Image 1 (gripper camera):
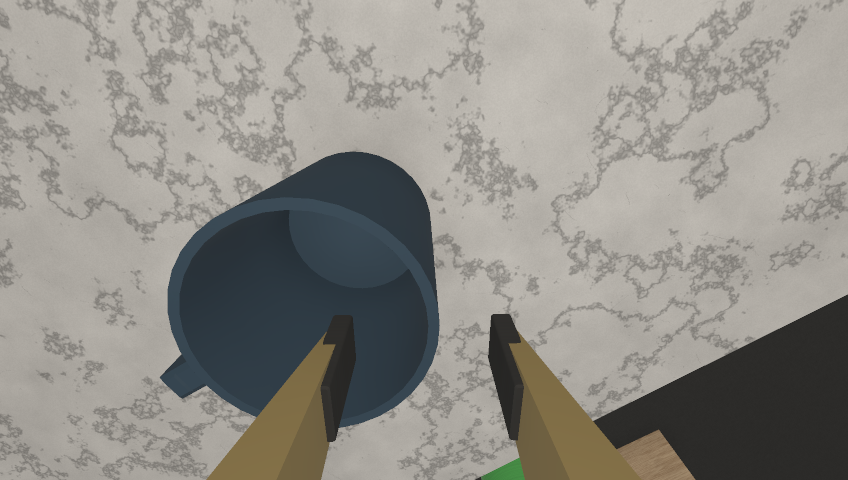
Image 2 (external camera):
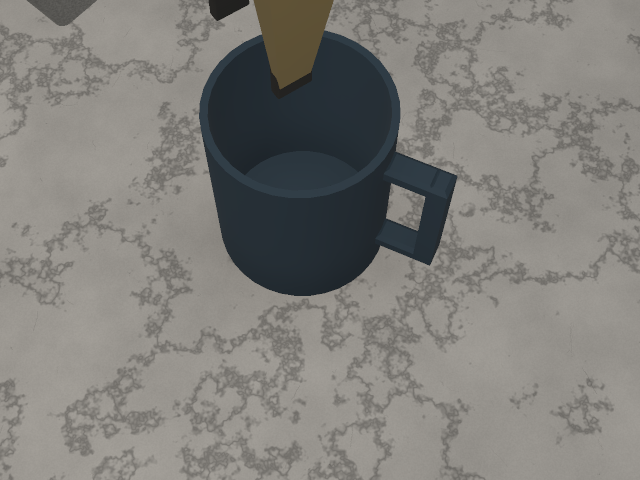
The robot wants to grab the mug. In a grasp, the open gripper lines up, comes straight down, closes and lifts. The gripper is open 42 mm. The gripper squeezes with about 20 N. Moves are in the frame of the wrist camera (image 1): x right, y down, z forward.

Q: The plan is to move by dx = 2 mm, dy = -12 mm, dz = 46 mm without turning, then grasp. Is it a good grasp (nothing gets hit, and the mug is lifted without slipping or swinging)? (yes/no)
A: yes

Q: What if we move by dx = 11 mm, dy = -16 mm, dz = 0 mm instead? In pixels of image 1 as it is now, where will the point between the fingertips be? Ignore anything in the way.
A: (456, 284)

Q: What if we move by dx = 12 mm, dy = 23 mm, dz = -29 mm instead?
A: (474, 470)

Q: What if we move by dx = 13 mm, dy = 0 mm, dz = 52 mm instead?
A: (450, 306)

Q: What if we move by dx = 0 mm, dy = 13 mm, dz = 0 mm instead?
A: (422, 379)
